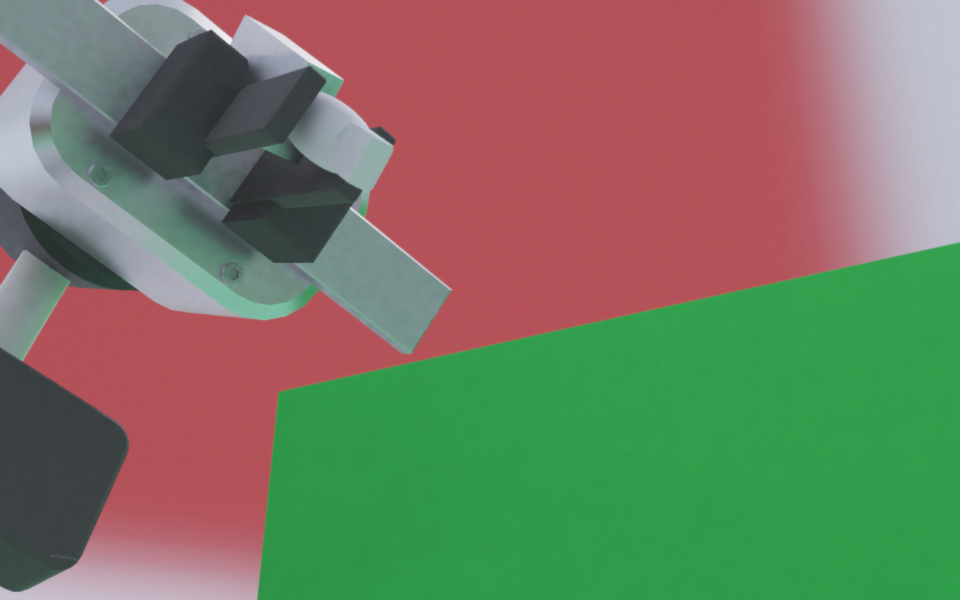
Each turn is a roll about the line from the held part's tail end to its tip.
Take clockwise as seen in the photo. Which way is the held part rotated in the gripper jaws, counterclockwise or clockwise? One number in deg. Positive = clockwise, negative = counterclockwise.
-13

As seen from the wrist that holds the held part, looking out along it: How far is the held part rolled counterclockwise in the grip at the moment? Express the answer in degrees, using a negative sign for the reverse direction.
-13

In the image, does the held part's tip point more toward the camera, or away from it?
Toward
